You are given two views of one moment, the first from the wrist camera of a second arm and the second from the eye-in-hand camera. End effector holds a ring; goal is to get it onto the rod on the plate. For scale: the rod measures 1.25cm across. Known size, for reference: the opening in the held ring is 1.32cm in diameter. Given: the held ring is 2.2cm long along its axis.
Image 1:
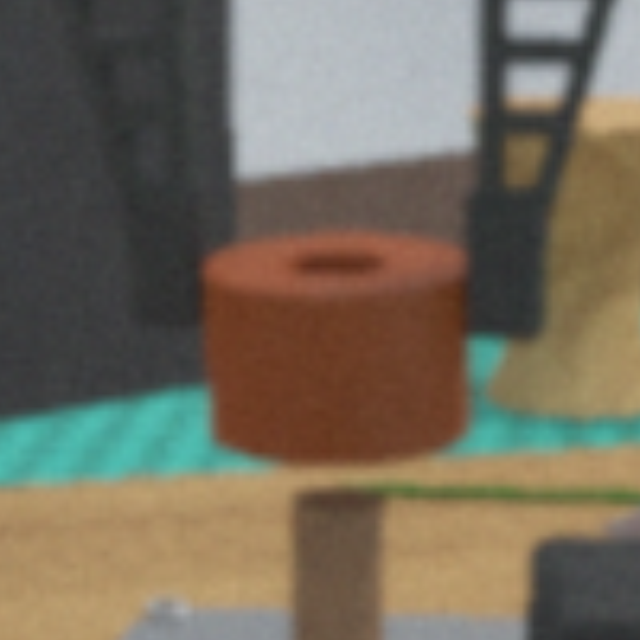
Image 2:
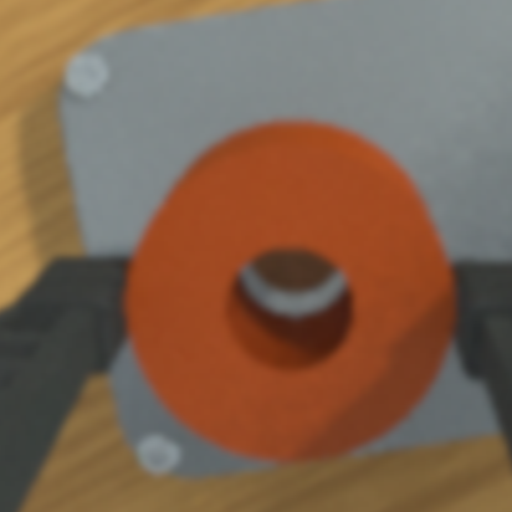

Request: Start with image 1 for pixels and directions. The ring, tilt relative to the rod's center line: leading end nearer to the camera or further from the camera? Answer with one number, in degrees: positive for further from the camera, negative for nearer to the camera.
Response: 2
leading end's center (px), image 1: x=339, y=429
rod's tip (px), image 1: x=338, y=498
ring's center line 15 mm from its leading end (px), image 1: x=337, y=317
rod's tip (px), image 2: x=295, y=246
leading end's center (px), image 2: x=294, y=260
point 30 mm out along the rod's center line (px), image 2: x=293, y=300
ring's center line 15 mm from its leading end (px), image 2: x=291, y=292
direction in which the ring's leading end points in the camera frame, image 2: [0.01, -0.30, 0.95]
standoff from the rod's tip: 9 mm
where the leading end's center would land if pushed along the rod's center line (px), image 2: x=295, y=246
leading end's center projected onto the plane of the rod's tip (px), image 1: x=338, y=498
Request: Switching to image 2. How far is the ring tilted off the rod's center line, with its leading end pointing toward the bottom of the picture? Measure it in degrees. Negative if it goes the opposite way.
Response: -2
